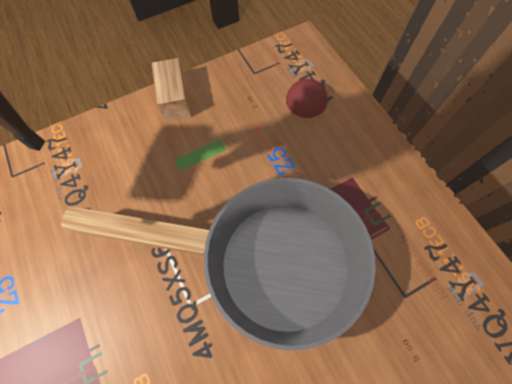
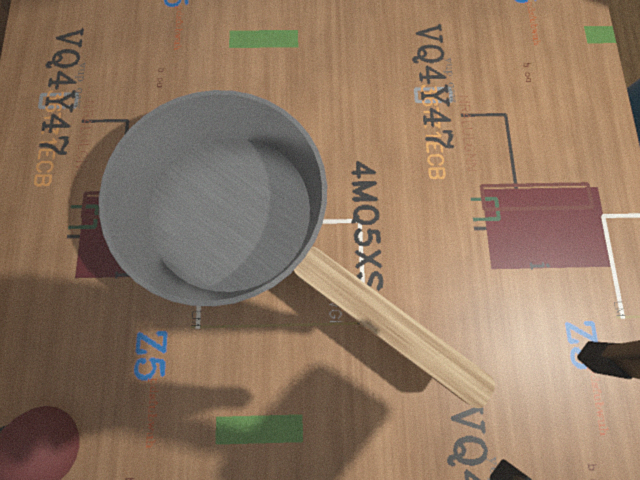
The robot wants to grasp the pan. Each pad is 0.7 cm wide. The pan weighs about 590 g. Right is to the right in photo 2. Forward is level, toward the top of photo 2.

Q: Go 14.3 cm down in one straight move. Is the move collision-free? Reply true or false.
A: false
